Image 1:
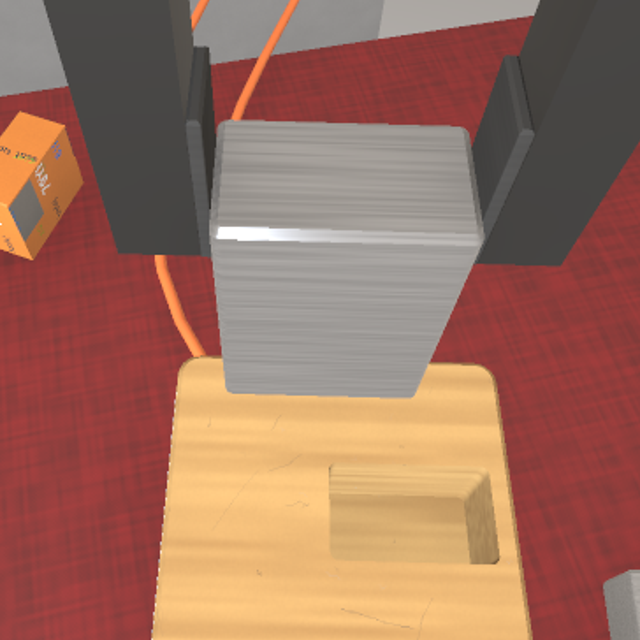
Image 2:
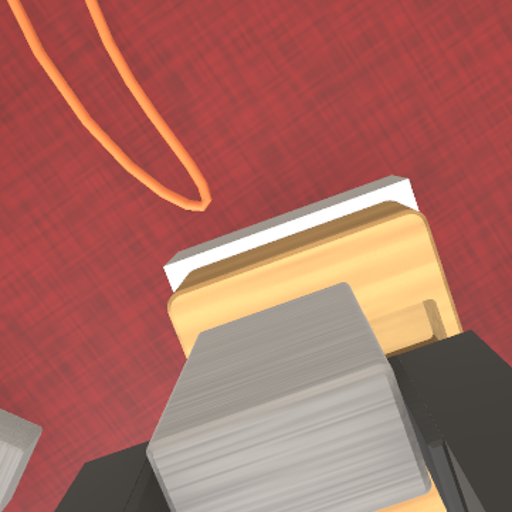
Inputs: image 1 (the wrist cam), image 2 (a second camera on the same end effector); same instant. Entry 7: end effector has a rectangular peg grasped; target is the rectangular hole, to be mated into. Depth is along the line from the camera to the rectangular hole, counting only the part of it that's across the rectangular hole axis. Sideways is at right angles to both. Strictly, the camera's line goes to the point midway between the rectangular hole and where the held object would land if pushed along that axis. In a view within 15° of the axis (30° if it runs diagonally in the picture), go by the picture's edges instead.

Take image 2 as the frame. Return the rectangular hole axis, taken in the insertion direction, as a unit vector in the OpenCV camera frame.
[-0.01, -0.17, 0.99]
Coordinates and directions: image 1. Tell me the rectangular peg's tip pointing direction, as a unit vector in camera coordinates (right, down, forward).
[-0.02, 0.54, 0.84]
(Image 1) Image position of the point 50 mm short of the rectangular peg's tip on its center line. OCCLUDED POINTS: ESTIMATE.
[341, 205]
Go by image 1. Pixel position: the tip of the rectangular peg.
[319, 348]
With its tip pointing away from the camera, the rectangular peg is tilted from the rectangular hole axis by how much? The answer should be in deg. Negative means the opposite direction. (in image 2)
0
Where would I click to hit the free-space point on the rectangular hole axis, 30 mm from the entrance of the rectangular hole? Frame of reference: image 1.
[437, 473]
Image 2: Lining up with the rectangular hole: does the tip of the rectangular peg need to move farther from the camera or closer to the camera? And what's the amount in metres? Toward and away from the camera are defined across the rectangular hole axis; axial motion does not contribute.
farther, 0.022 m
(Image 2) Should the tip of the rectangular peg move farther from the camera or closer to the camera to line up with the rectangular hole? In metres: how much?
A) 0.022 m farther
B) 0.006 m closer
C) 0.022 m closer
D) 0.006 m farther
A
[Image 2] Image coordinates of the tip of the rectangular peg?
[286, 347]
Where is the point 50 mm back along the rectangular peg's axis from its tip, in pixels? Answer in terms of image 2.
[289, 448]
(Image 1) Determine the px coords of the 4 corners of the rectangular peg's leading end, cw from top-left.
[236, 305], [402, 309], [409, 395], [231, 390]
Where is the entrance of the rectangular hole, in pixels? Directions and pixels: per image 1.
[411, 511]
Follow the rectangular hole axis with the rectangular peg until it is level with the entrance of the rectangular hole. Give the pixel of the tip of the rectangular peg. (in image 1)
[310, 413]
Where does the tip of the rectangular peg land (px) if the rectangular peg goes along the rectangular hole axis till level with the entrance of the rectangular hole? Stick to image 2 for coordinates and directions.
[285, 307]
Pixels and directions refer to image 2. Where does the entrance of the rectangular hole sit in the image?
[385, 351]
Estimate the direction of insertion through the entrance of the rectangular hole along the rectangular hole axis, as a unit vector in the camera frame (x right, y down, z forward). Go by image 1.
[-0.02, 0.54, 0.84]
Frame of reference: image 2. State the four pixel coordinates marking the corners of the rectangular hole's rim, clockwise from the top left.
[313, 339], [434, 297], [456, 363], [337, 404]
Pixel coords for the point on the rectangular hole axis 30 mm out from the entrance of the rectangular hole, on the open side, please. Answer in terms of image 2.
[404, 389]
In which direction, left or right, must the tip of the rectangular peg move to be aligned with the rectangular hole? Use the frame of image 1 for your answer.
right
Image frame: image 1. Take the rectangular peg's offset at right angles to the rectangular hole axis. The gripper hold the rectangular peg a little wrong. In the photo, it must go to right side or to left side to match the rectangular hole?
Right side
